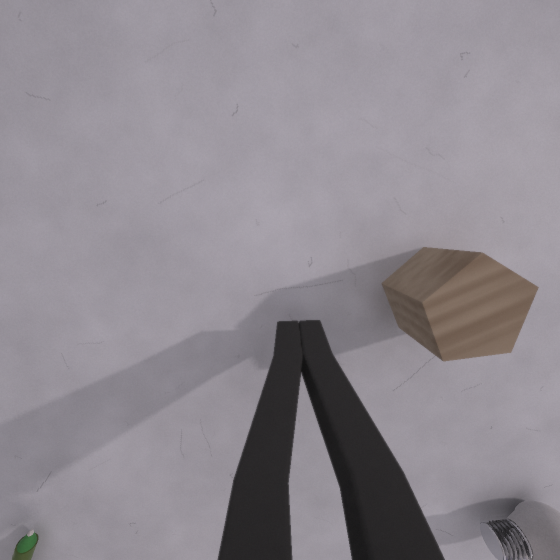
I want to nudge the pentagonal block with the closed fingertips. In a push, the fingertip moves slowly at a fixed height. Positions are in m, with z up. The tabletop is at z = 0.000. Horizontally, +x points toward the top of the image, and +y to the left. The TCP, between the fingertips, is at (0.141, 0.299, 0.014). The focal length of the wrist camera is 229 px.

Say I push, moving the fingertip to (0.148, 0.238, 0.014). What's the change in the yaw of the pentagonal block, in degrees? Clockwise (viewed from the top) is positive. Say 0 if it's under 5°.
-10

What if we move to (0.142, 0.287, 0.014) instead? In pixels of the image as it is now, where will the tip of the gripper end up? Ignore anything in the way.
(323, 330)

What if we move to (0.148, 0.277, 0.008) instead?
(340, 313)

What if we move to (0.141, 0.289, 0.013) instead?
(318, 330)

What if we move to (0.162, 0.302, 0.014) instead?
(292, 288)
